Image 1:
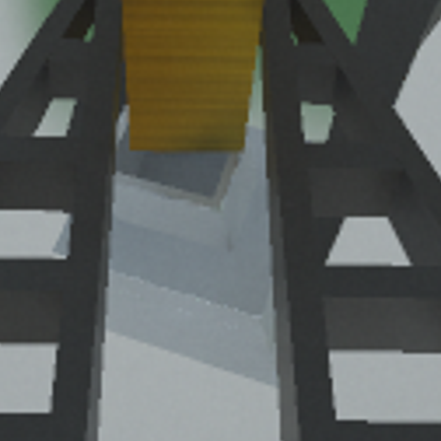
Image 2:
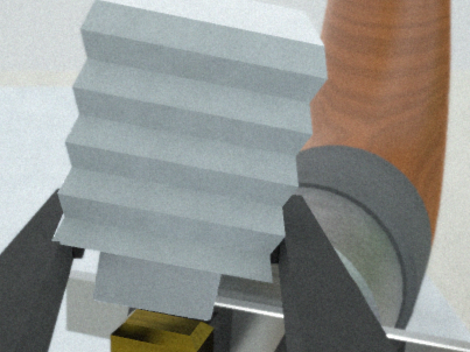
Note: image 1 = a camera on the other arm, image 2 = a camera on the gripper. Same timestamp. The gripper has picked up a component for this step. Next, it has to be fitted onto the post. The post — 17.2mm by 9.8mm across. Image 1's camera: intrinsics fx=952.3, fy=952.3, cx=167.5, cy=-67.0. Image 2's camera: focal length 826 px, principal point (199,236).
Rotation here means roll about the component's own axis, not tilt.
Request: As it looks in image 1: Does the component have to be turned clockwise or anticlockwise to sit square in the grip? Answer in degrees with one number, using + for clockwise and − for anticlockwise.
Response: 0
